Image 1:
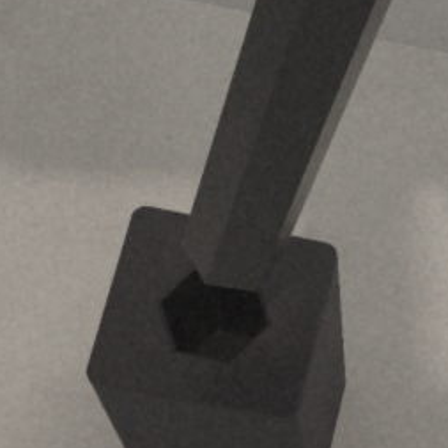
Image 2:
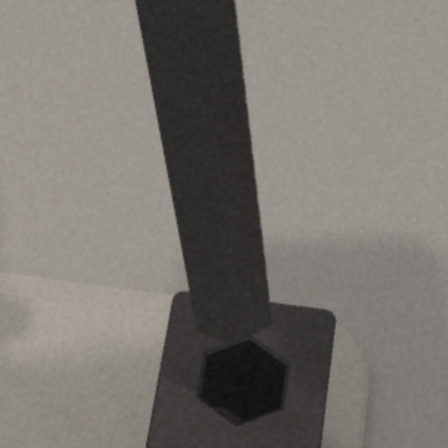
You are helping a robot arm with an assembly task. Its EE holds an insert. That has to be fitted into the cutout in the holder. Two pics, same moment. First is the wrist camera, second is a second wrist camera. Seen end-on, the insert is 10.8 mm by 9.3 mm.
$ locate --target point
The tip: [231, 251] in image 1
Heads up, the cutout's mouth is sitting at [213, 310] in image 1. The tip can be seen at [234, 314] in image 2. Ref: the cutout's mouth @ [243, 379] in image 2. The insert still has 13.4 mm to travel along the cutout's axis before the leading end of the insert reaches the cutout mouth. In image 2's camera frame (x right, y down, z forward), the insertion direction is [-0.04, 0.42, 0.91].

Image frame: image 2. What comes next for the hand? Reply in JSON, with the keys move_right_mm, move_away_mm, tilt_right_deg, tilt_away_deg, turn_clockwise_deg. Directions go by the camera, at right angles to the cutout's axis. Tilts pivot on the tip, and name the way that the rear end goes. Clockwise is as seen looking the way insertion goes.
{"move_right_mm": 1.5, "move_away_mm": -3.1, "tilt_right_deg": 7, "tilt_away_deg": -15, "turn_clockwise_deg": 11}
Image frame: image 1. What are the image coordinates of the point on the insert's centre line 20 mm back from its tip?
[268, 149]
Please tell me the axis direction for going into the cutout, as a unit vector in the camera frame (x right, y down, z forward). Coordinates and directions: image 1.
[-0.07, 0.31, 0.95]
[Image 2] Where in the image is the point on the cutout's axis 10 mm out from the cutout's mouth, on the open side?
[244, 348]
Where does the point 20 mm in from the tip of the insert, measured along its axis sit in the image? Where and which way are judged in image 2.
[216, 198]
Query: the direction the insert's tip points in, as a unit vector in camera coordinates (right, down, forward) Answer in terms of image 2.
[0.07, 0.64, 0.77]
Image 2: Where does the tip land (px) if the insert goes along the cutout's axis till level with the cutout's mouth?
[232, 358]
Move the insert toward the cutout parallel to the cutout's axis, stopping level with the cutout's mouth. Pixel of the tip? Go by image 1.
[242, 301]
